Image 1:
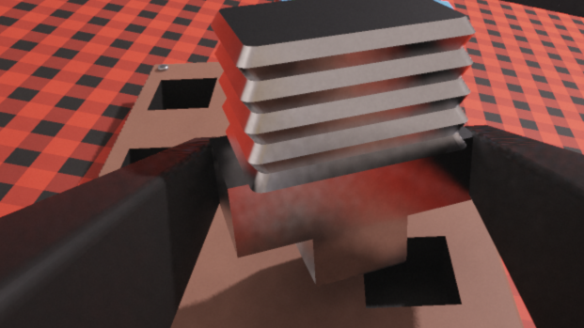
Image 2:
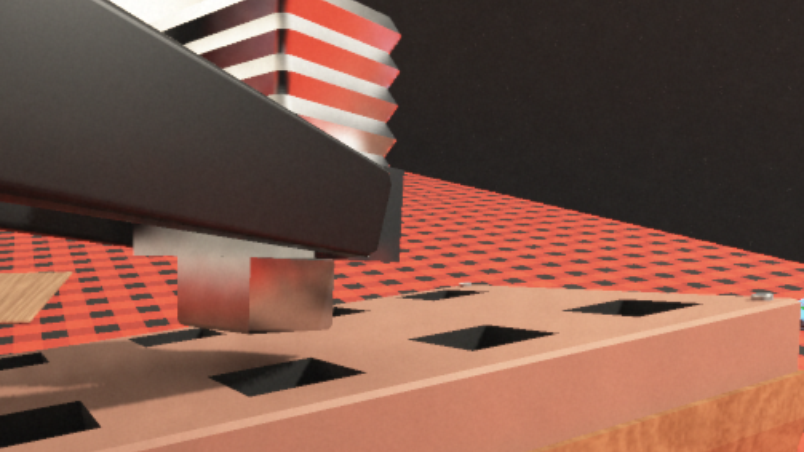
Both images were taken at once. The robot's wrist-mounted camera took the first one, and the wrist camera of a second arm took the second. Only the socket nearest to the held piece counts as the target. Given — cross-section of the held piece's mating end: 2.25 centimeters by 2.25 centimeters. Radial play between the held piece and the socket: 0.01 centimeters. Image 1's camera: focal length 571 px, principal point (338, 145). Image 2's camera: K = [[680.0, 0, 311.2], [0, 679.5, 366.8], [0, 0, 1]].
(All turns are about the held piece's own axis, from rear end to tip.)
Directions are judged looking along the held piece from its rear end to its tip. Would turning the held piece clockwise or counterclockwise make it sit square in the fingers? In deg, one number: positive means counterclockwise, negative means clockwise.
-19
